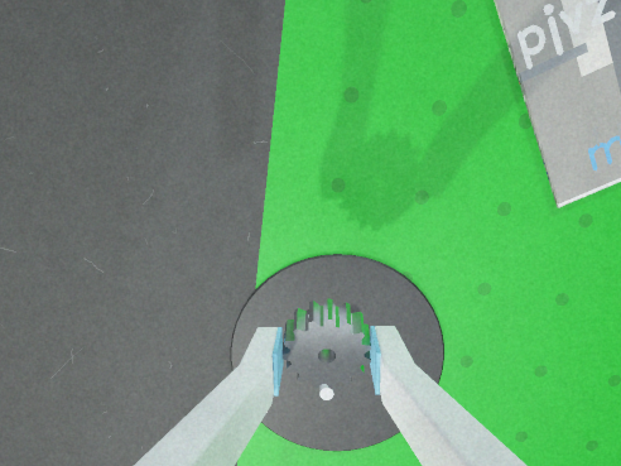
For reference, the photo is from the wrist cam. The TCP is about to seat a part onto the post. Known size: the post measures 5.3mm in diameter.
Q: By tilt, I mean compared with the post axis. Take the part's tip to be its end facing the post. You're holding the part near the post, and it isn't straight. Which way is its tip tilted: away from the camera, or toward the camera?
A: toward
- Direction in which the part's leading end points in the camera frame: [0.00, -0.59, 0.80]
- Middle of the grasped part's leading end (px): [326, 334]
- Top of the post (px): [326, 394]
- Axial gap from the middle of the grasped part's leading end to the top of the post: 22 mm
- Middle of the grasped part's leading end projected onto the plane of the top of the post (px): [326, 313]
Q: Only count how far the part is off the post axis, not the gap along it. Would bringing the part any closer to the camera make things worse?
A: Yes
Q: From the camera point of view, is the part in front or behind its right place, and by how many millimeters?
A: In front, 33 mm
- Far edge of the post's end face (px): [326, 400]
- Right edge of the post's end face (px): [333, 394]
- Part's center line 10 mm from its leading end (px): [326, 353]
